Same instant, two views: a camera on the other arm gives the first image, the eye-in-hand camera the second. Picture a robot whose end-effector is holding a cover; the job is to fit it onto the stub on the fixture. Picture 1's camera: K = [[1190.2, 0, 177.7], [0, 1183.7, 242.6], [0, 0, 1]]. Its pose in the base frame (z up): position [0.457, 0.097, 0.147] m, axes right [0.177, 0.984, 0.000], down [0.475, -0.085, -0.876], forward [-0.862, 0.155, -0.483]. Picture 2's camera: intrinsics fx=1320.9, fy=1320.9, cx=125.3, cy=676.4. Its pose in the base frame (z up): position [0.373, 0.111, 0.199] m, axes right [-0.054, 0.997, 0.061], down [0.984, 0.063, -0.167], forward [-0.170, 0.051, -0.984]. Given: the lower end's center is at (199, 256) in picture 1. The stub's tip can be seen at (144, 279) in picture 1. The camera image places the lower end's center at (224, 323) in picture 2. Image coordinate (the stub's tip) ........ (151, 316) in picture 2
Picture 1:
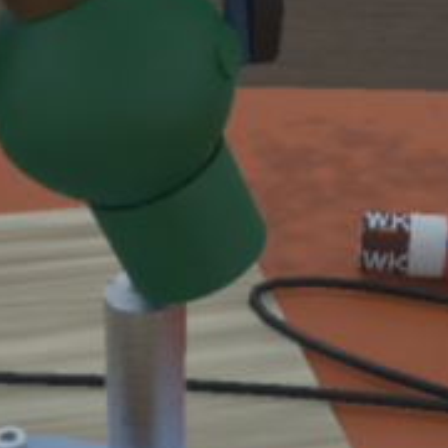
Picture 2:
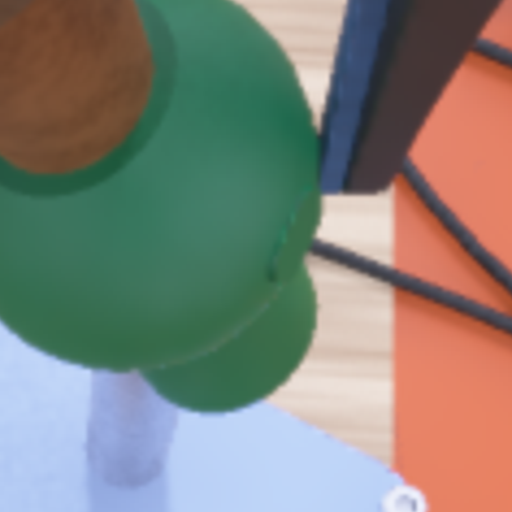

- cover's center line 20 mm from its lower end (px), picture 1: (143, 146)
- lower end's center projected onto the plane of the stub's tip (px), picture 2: (219, 339)
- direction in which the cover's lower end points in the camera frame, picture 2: [0.35, 0.17, 0.92]
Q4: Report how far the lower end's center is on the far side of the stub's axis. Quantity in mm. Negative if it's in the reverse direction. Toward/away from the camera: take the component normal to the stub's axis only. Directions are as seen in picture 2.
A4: -0.7
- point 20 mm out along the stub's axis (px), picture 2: (167, 229)
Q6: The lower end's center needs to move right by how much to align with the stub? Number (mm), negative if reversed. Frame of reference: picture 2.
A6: -8.1
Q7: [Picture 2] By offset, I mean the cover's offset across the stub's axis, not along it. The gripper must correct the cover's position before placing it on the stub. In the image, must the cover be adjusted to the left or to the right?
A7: To the left
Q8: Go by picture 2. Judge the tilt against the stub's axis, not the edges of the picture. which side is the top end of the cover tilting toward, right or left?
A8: left
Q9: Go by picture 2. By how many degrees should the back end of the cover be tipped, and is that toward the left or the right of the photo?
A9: 23°, toward the right.
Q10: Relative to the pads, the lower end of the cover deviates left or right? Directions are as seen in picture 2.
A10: right
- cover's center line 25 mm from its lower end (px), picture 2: (149, 212)
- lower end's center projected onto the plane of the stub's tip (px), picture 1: (199, 281)
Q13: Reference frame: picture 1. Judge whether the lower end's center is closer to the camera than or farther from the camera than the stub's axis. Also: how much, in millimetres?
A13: 0.8 mm closer
